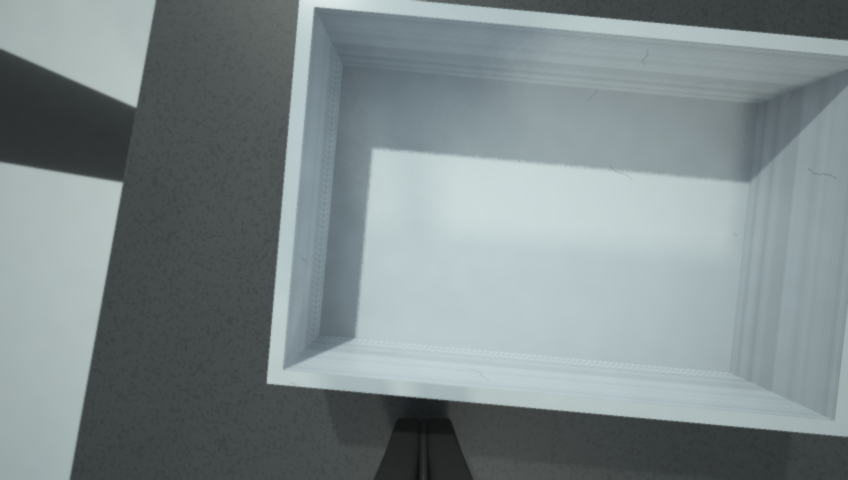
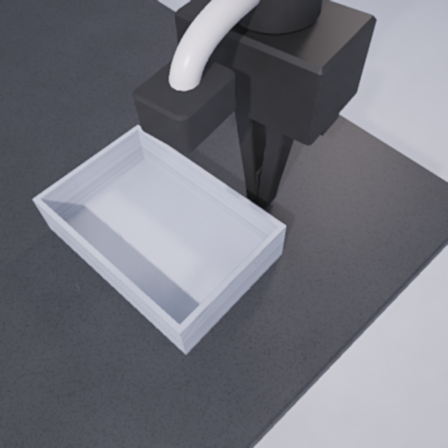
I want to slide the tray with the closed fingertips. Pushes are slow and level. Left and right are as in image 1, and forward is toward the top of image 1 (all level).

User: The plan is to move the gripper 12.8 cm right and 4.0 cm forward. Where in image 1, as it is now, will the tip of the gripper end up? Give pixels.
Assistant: [786, 330]

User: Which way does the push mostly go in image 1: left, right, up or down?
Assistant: right

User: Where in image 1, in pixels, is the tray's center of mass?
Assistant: [546, 219]

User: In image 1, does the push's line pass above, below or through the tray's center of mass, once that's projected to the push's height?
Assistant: Below it

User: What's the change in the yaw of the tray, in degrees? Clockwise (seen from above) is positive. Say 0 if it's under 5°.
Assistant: -15

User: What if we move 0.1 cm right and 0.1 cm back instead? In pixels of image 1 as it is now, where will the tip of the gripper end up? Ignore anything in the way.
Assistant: [425, 444]

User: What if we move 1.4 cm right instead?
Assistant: [461, 441]
